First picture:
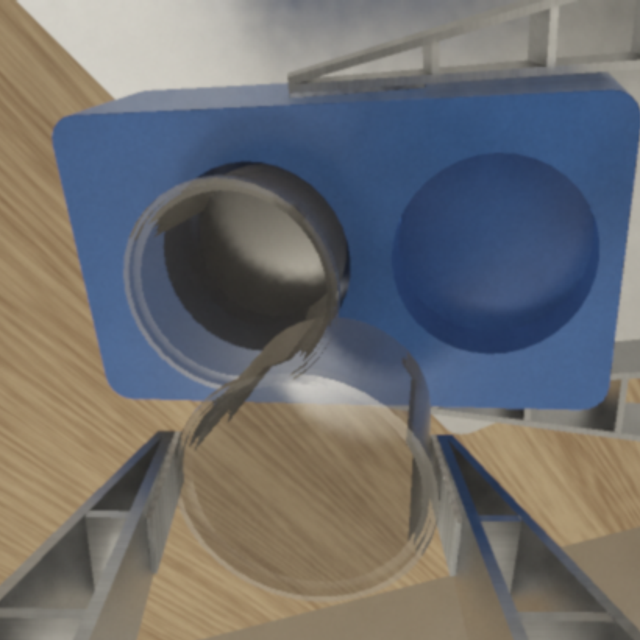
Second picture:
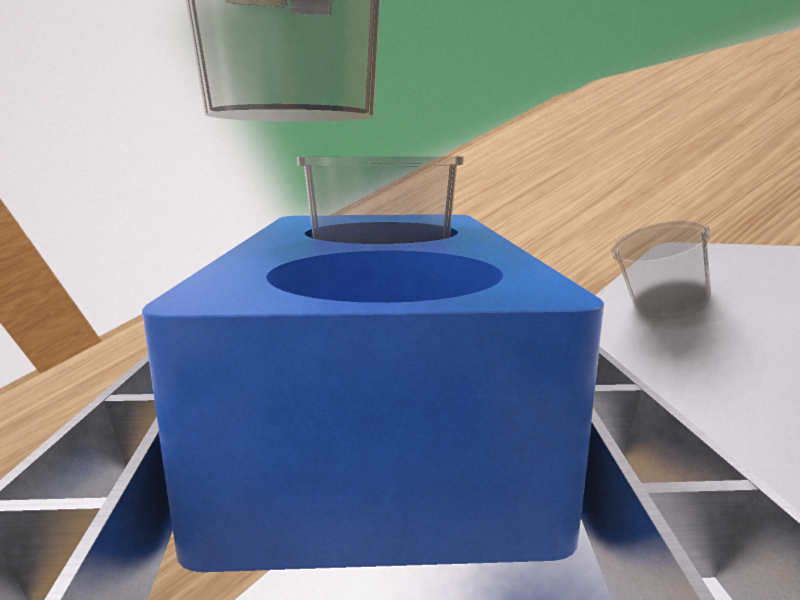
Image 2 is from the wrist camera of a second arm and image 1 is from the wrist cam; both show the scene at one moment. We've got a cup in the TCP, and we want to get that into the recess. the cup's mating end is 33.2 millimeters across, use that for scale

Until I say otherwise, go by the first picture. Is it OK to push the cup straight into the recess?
No. Move the cup 21 mm to the right and 24 mm nearer to the camera. Then guide it straight in.
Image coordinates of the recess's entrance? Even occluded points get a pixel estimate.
(493, 259)
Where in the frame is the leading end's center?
(338, 404)
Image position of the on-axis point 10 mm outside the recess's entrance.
(492, 276)
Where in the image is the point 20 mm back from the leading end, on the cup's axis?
(316, 460)
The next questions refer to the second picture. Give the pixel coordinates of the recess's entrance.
(385, 271)
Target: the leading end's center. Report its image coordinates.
(291, 116)
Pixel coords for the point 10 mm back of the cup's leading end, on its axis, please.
(288, 62)
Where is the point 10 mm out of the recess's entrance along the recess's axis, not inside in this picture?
(384, 210)
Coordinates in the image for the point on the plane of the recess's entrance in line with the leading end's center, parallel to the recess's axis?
(298, 245)
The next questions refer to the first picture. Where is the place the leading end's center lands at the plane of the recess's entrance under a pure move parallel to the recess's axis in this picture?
(360, 346)
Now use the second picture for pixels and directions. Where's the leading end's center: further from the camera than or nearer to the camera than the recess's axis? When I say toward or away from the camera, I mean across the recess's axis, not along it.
further
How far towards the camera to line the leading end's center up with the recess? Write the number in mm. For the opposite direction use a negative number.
28
